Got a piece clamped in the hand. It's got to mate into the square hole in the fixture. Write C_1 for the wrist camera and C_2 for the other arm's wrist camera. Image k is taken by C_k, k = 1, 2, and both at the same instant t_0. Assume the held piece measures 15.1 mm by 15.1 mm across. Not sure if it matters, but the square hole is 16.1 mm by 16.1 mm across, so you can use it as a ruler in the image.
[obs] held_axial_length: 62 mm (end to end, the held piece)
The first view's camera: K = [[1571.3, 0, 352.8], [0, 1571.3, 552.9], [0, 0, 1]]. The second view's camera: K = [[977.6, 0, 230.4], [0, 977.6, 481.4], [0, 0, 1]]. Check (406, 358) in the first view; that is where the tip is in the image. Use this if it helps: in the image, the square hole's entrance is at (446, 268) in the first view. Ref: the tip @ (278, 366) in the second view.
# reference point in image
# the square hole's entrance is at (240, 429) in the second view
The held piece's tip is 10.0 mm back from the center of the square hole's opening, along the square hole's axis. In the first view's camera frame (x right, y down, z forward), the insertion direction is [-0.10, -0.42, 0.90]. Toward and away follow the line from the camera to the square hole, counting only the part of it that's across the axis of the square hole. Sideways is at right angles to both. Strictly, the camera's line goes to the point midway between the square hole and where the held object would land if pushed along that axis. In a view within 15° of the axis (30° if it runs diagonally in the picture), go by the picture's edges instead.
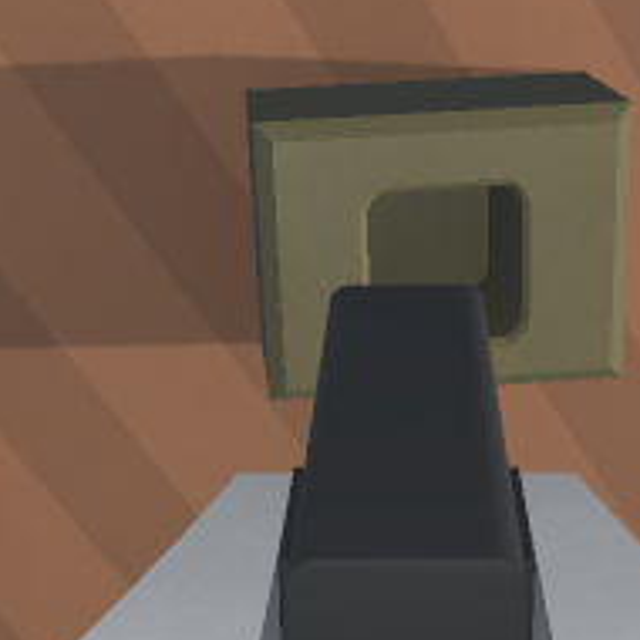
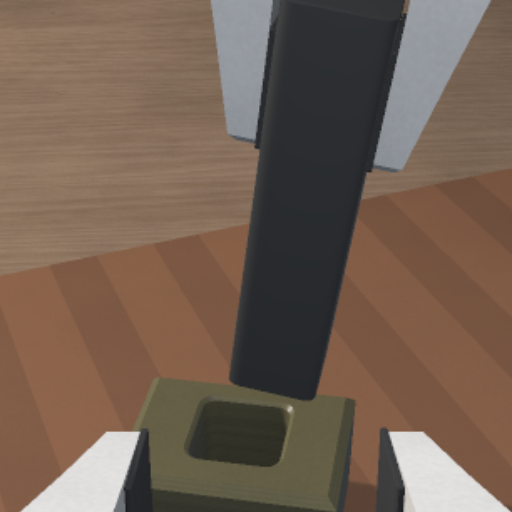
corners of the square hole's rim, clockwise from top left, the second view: (205, 396), (292, 405), (277, 465), (185, 454)
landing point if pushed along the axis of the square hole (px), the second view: (277, 410)
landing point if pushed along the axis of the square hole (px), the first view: (393, 329)
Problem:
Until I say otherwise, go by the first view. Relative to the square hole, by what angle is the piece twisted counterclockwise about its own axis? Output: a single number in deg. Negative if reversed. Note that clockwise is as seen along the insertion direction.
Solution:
-1
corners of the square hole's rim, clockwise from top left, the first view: (366, 195), (523, 185), (522, 337), (371, 348)
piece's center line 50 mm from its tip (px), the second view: (329, 80)
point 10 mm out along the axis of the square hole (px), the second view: (239, 384)
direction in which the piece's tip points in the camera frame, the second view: [-0.11, 0.70, 0.71]
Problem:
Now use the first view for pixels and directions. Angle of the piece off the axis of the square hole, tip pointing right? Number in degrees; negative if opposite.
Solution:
+7
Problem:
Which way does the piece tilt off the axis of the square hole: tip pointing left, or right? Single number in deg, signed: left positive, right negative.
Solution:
-7
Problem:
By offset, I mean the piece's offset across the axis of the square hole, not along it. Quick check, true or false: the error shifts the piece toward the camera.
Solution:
False
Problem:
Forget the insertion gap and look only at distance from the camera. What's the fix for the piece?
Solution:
Move it toward the camera.
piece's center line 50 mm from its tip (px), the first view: (406, 583)
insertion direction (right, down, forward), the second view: [0.02, 0.72, 0.69]
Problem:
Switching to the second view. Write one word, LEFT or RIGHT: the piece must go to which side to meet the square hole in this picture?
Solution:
LEFT
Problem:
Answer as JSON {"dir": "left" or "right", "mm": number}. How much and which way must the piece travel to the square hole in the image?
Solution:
{"dir": "left", "mm": 6.7}
